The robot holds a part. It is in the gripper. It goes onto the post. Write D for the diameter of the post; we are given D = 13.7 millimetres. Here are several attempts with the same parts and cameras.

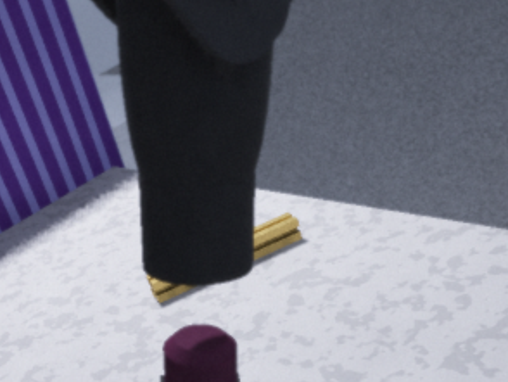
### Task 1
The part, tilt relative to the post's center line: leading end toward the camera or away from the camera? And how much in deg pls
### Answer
Toward, 7°
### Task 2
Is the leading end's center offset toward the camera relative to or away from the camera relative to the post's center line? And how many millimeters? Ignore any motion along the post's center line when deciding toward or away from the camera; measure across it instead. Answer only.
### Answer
Away, 4.1 mm
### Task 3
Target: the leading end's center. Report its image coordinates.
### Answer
(197, 267)
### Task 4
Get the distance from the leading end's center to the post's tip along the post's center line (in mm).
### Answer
11.7 mm

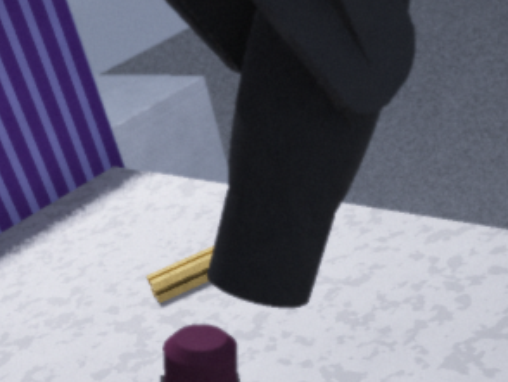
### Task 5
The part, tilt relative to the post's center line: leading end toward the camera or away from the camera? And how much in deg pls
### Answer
Toward, 9°
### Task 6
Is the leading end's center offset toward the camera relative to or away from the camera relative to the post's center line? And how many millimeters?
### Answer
Away, 8.4 mm
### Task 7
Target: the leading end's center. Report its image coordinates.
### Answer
(257, 288)
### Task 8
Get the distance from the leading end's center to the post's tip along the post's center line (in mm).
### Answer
5.5 mm

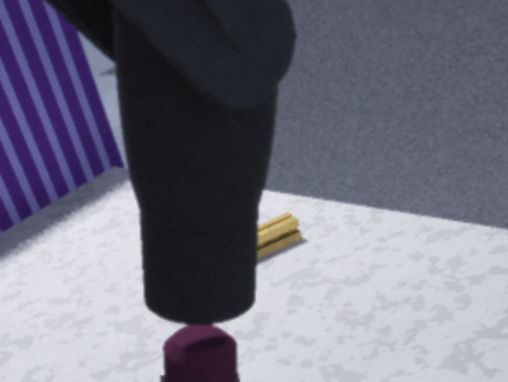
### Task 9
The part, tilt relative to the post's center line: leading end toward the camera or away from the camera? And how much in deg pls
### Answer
0°
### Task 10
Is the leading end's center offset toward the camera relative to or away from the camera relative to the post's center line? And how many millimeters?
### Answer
0.0 mm
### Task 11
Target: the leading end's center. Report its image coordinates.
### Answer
(199, 298)
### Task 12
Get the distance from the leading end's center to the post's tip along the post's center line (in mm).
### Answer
7.7 mm

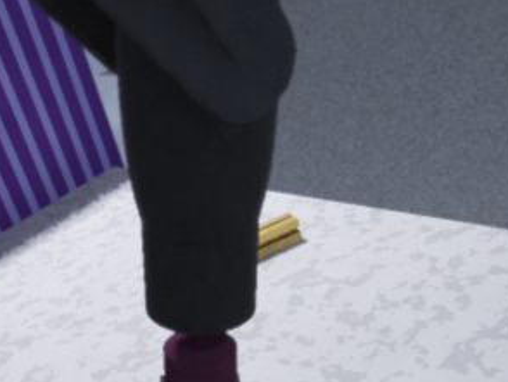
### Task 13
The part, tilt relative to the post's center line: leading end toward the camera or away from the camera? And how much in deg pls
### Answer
0°
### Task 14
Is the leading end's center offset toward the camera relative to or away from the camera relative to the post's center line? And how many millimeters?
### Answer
Away, 0.1 mm
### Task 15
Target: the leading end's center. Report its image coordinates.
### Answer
(200, 308)
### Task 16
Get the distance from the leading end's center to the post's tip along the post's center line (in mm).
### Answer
5.8 mm

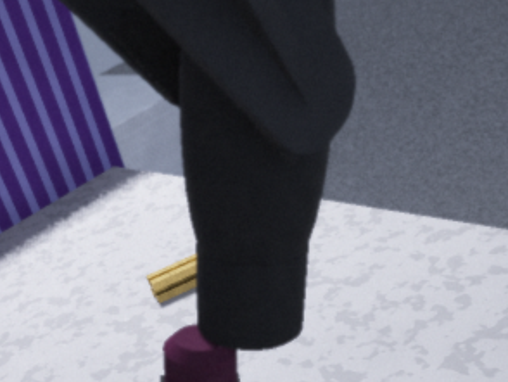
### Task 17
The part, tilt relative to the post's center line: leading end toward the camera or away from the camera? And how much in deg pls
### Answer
Toward, 1°
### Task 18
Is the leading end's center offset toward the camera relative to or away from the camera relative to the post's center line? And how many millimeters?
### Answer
Away, 3.9 mm
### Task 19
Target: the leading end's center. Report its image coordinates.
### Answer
(249, 324)
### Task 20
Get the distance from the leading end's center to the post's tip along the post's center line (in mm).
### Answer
0.3 mm

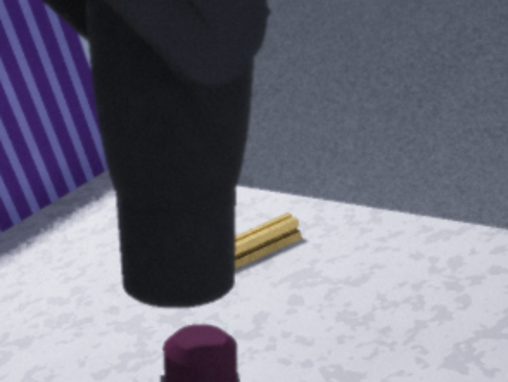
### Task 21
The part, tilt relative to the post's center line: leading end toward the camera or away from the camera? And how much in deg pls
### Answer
0°
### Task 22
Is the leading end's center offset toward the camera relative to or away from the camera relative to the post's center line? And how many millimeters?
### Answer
Away, 0.5 mm
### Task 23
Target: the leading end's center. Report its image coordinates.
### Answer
(178, 282)
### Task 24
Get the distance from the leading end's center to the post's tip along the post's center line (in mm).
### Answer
10.6 mm

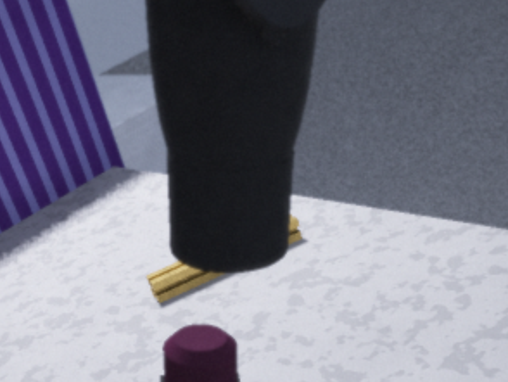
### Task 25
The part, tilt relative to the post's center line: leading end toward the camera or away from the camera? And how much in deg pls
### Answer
0°
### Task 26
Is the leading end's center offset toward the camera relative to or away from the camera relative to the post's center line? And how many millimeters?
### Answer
Toward, 1.3 mm
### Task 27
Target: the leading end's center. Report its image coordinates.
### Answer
(228, 248)
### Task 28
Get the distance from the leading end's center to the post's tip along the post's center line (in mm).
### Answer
17.6 mm

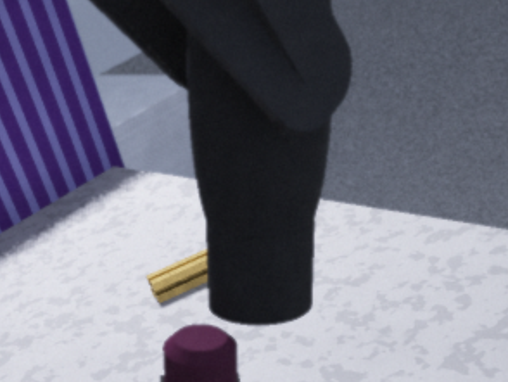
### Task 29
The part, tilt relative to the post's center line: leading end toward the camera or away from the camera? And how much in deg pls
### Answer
Toward, 6°
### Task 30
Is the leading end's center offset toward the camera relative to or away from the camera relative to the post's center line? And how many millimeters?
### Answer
Away, 9.6 mm
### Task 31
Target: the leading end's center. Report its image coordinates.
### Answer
(260, 305)
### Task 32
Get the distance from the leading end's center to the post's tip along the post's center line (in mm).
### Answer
1.2 mm
